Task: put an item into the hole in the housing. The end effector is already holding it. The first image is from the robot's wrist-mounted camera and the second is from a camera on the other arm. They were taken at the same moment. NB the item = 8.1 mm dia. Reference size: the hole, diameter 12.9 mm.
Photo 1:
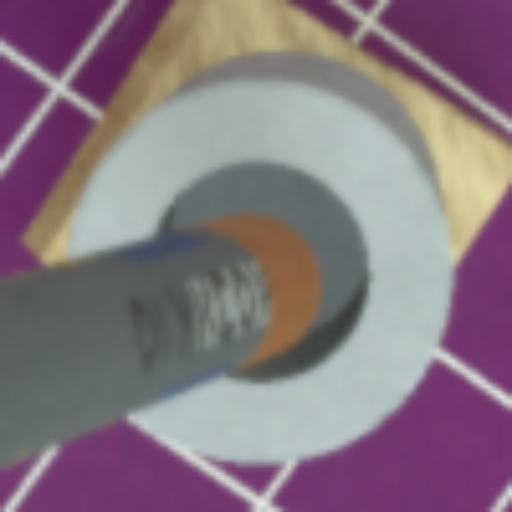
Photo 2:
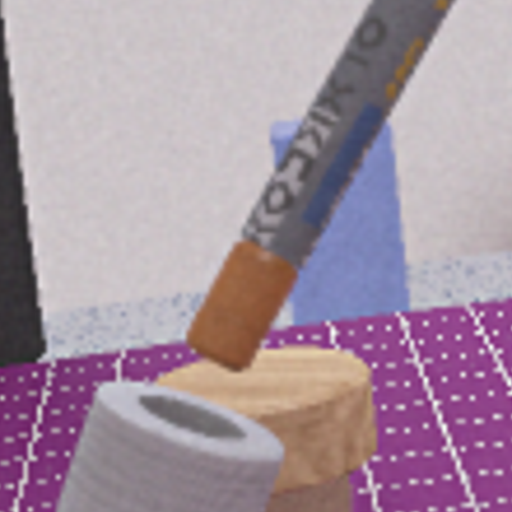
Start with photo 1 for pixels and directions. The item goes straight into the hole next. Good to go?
Not yet. Tilt the item's tail end 11 degrees right, pivoting on its leading end. Then push it straight in.
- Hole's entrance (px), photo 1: x=258, y=272
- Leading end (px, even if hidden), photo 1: x=254, y=284
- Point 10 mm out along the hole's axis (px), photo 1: x=252, y=287
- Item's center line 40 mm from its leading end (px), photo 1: x=63, y=349
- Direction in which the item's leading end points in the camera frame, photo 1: [0.28, -0.03, 0.96]
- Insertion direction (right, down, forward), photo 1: [0.09, -0.03, 1.00]
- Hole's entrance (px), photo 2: x=192, y=417
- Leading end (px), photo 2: x=212, y=360
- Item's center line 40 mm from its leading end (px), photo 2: x=388, y=42
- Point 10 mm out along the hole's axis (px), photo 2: x=222, y=334
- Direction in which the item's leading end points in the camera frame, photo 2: [-0.49, 0.87, 0.10]
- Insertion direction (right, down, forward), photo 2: [-0.38, 0.89, 0.26]
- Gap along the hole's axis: 7 mm
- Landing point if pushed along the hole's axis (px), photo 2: x=192, y=417
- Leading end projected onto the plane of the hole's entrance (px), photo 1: x=258, y=273
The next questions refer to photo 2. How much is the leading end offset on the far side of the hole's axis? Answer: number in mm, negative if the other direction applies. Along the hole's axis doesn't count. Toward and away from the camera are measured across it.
0
